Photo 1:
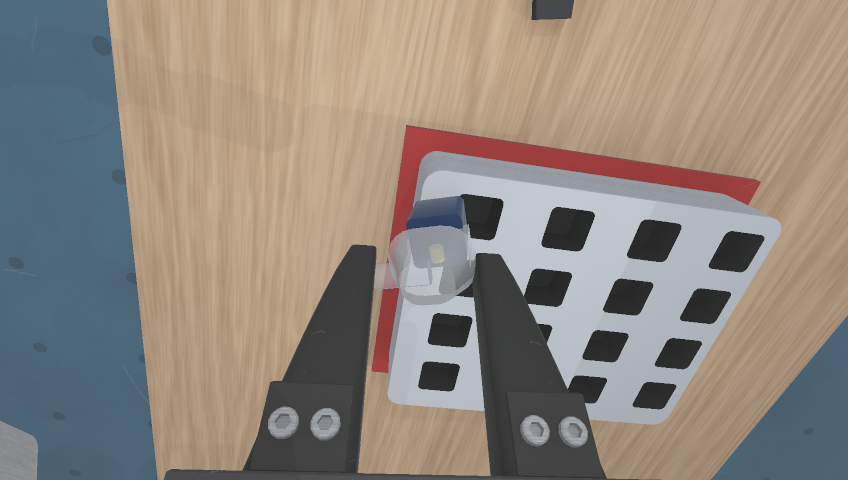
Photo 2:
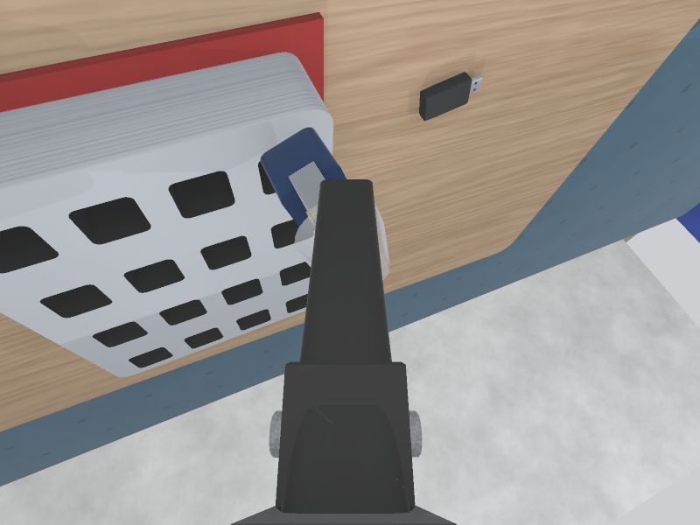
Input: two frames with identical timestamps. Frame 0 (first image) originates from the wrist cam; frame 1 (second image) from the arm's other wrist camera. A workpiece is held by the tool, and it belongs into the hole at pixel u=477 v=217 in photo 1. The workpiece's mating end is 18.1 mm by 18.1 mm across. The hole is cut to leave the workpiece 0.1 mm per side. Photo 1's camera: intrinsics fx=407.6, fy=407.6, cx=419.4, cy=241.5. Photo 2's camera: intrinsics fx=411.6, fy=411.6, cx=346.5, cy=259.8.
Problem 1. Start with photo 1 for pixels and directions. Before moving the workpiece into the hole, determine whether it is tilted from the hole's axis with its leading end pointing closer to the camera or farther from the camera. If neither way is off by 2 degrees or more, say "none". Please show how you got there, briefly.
Leading end at x=441, y=220
30 mm back along its center line: x=433, y=256
If it were straight, that would be at x=450, y=260
The difference has a component of 8.1 px closer to the camera
At about 2.88 px/mm, that's 8.1 / 2.88 = 2.8 mm
Its rear end leans asin(2.8 / 30) = 5° that way, so its leading end points farther from the camera
Answer: Farther
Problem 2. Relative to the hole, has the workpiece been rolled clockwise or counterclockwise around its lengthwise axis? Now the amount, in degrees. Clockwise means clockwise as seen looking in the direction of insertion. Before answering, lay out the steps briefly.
Across its leading end, its midline runs from x=419, y=223 to x=465, y=218
Matched to the hole, that would run from x=419, y=216 to x=464, y=225
So it's rolled about 19° counterclockwise
Answer: Counterclockwise, 19 degrees
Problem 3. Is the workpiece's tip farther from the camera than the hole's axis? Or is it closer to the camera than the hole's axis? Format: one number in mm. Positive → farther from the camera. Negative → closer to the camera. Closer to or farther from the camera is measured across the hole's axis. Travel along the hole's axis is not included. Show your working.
Photo 1: leading end at x=441, y=220, hole at x=477, y=217
Photo 2: leading end at x=296, y=160, hole at x=286, y=172
Let g be the gap along the axis, d the offset away from photo 1's camera, and s the offset to the right in photo 1
s ≈ -13.1 mm
In photo 1 it looks -4.0 mm out along the axis: 0.43 g + 0.9 d + 0.08 s = -4.0
In photo 2 it looks -1.7 mm out along the axis: 0.77 g + 0.17 d + 0.61 s = -1.7
Solving: g = 9.9 mm, d = -8.0 mm
Answer: -8.0
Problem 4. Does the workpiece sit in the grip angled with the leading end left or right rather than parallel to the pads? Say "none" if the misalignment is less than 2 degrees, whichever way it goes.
Right
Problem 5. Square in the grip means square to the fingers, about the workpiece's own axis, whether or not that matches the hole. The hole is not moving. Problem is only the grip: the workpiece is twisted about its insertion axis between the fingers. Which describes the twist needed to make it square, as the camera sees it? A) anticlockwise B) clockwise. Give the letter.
B
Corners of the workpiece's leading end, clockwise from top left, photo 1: x=415, y=201, x=461, y=195, x=468, y=239, x=422, y=244
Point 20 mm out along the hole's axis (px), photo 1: x=486, y=240
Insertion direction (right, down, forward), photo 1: [-0.04, -0.45, 0.89]
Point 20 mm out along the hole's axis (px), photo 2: x=307, y=216
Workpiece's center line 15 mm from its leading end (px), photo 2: x=315, y=191
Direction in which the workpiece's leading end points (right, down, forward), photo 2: [-0.41, -0.71, 0.57]
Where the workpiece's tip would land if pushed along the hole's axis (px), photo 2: x=285, y=137
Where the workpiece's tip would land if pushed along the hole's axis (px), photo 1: x=439, y=210
